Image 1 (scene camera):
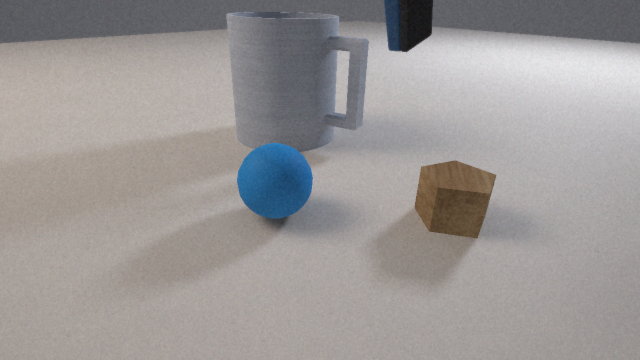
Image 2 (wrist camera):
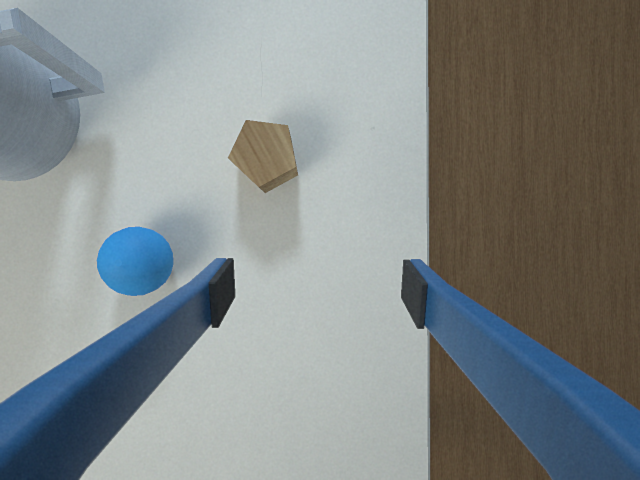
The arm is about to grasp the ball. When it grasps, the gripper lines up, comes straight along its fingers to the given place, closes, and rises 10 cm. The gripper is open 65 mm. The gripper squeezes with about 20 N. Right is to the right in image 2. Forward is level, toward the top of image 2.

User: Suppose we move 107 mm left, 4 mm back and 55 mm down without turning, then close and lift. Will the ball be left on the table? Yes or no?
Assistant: Yes

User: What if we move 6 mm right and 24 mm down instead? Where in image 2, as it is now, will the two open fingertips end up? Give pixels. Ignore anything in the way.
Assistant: [260, 272] and [403, 273]

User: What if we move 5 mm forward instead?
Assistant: [234, 265] and [401, 266]

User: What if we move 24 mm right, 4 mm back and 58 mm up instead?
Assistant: [280, 318] and [557, 320]

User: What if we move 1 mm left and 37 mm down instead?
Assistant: [249, 271] and [382, 272]
